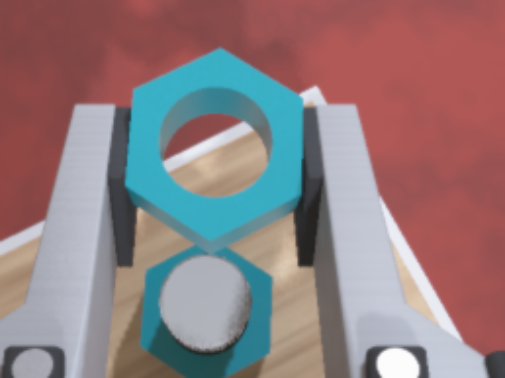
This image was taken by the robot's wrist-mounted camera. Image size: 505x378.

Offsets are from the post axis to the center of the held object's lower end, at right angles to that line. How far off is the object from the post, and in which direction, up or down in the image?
20.6 mm up

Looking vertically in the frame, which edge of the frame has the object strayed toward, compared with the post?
The top edge

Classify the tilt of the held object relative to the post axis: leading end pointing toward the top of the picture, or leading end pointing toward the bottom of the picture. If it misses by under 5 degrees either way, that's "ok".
ok

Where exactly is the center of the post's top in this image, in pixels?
(205, 300)

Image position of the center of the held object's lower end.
(215, 163)

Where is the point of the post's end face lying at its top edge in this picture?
(205, 256)

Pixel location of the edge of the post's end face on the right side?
(248, 300)

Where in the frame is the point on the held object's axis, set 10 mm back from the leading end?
(215, 147)

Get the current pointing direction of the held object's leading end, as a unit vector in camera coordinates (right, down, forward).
[0.00, 0.33, 0.94]

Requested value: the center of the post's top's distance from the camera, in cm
15.5 cm

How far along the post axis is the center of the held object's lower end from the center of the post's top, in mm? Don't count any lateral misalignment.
Unclear when looking along the axis: probably 0 to 16 mm. A side view would help.

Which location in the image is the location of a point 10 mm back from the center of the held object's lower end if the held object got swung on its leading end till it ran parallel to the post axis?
(215, 148)

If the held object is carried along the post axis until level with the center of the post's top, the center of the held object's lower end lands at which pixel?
(215, 179)
